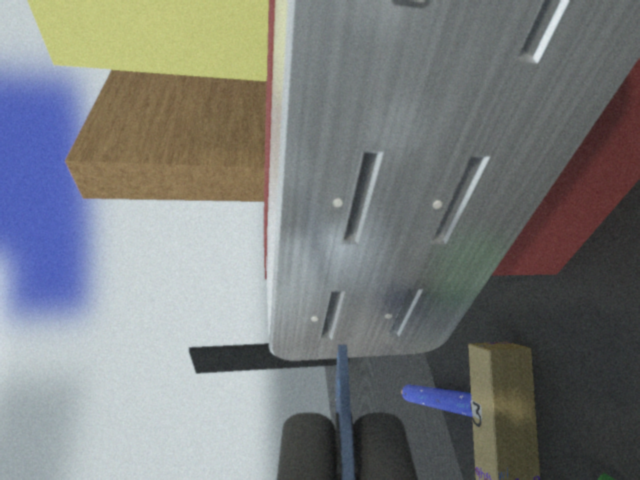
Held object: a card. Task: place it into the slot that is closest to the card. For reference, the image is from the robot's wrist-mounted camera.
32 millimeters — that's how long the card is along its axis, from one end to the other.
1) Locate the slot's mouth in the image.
(330, 317)

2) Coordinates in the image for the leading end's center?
(340, 365)

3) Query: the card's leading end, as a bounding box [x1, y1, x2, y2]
[335, 344, 347, 384]

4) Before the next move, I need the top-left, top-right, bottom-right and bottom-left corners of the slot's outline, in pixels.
(331, 293), (342, 292), (330, 338), (320, 339)

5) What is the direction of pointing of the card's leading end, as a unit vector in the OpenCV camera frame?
[0.00, -0.73, 0.68]

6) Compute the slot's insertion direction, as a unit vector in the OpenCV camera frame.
[-0.12, -0.70, 0.70]

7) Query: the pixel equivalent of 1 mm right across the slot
3.2

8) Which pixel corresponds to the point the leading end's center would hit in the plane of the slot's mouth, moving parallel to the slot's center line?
(330, 305)

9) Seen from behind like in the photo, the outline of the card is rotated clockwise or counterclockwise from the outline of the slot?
counterclockwise

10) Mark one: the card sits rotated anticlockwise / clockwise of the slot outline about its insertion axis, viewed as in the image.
anticlockwise

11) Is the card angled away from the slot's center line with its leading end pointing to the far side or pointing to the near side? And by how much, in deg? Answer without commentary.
near side, 1.4 degrees

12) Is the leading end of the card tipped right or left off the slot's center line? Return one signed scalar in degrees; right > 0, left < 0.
7.4

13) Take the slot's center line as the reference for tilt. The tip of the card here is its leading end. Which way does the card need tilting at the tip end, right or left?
Left

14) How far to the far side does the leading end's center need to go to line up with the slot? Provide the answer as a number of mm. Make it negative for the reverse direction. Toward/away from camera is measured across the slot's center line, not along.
6.3
